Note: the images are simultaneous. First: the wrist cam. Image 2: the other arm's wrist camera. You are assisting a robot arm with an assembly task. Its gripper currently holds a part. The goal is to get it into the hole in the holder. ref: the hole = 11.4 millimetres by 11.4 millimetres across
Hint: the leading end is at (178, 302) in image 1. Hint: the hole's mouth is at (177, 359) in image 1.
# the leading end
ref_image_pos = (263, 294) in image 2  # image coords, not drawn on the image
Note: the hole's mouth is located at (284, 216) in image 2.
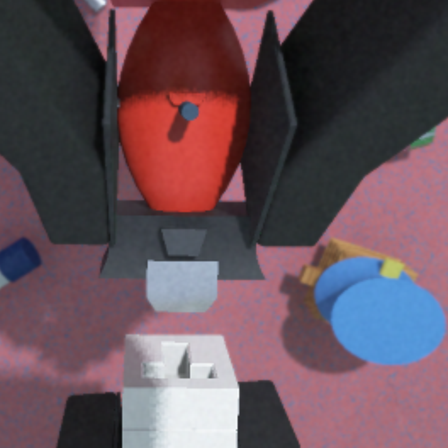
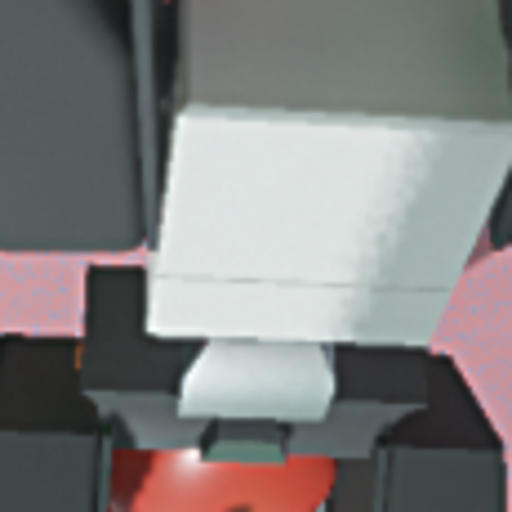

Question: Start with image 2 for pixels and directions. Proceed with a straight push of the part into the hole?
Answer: Yes. It's lined up and straight, so push it straight in.
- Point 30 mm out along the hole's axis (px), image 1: (181, 185)
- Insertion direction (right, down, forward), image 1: [-0.01, 0.98, 0.19]
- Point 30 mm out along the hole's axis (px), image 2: (234, 408)
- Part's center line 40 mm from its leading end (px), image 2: (209, 503)
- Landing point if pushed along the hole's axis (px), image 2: (283, 219)
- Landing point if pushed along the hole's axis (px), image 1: (177, 359)
